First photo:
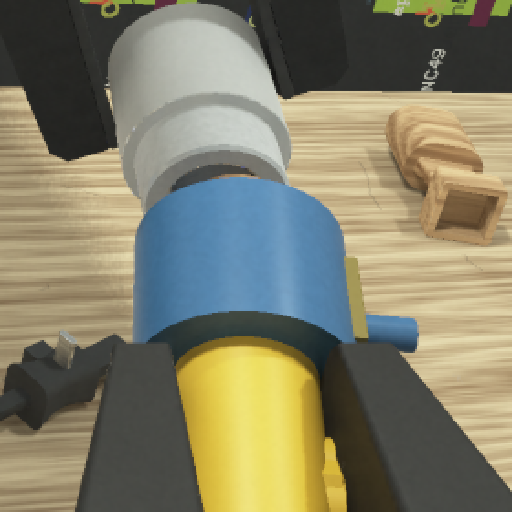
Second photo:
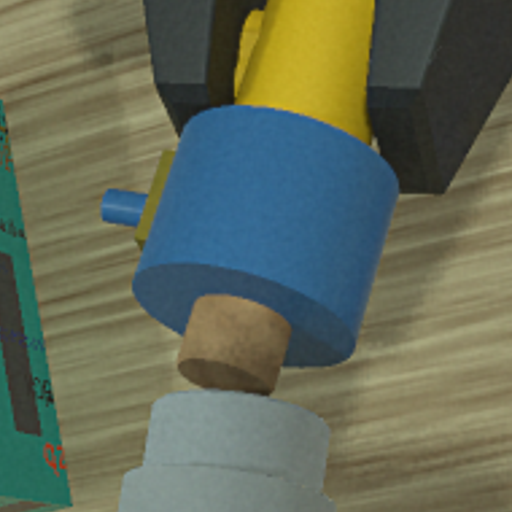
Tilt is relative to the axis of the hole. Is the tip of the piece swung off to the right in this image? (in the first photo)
Yes.
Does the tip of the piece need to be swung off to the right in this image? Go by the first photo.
No.
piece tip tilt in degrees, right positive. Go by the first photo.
8
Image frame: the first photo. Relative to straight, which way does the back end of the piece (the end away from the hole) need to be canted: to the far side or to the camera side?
Camera side
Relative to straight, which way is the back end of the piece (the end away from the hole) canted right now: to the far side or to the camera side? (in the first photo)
Far side
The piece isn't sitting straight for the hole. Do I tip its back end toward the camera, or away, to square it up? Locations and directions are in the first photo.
Toward
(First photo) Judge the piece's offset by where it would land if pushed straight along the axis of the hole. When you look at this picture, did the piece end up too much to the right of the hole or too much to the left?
right
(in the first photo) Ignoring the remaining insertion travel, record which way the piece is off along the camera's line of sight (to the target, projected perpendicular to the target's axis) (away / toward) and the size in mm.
Toward, 2.1 mm
